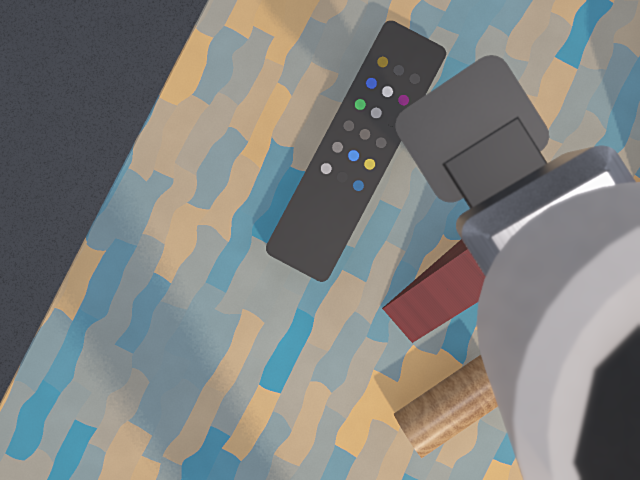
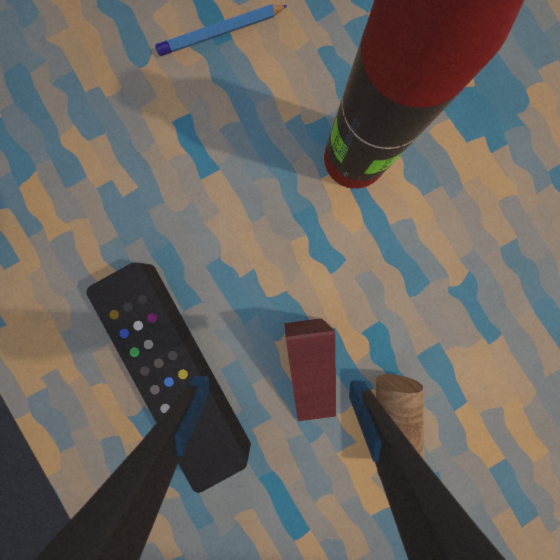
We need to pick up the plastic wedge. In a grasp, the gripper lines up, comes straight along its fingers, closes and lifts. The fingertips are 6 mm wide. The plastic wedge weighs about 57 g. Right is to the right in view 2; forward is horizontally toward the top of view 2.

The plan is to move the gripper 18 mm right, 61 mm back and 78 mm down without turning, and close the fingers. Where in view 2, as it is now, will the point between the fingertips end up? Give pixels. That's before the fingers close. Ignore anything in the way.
(302, 416)

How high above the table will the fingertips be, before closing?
6 mm

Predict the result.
It slips out as the fingers close.

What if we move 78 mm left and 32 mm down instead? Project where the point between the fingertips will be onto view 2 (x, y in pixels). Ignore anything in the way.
(150, 361)

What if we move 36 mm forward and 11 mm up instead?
(278, 311)

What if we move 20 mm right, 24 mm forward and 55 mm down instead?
(308, 316)

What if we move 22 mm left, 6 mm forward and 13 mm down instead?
(236, 361)
